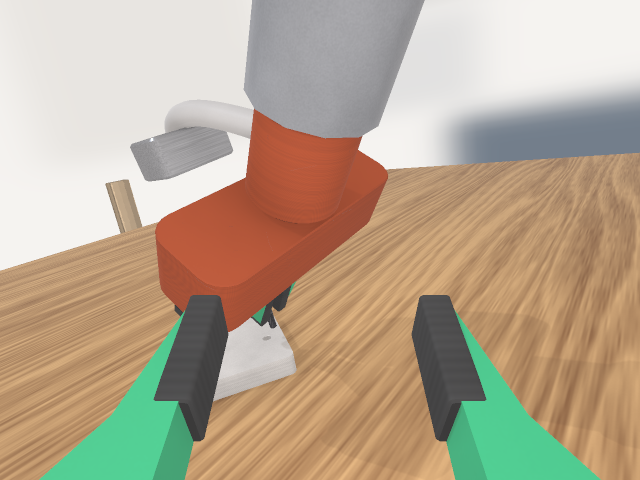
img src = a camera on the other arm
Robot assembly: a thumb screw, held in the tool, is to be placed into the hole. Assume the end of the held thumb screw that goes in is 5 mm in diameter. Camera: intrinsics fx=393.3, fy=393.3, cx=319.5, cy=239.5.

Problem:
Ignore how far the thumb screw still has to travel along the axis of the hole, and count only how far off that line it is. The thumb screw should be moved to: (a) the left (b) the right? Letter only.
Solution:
a
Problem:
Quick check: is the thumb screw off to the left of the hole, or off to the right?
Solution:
It's off to the right.
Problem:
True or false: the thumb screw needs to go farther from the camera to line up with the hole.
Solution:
True
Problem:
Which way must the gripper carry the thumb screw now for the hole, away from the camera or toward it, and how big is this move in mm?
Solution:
Away from the camera, 3.8 mm.
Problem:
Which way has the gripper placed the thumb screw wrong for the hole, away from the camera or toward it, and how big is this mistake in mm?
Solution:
Toward the camera, 3.8 mm.
